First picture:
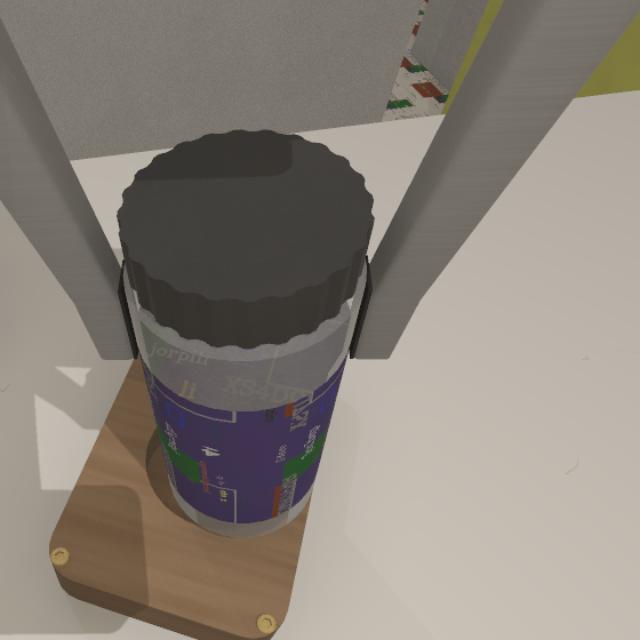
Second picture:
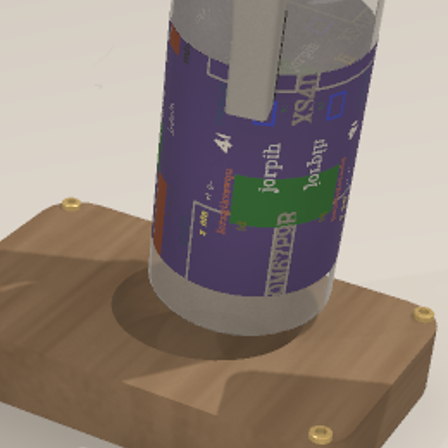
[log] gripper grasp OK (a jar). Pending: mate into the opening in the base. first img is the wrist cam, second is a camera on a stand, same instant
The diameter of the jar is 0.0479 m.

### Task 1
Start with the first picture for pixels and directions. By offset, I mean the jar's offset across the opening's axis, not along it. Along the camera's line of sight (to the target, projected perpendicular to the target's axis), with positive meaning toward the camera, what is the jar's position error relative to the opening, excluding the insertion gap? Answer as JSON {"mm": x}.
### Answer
{"mm": 4.7}
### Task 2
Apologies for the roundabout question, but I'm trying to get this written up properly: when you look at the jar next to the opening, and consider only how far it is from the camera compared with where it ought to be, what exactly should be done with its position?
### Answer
Move it farther from the camera
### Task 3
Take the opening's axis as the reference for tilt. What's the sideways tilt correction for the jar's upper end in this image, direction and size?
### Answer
Right, 7°
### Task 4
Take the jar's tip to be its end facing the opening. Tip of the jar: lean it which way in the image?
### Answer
Left
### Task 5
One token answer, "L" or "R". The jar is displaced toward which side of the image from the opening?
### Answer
R
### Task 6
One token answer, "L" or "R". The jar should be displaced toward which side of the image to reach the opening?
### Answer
L
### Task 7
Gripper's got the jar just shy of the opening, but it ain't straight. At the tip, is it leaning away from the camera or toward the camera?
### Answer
Away
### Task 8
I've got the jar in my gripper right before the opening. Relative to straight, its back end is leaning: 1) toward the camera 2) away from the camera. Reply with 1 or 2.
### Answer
1
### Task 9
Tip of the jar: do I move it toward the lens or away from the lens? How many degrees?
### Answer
Toward the lens, 4°
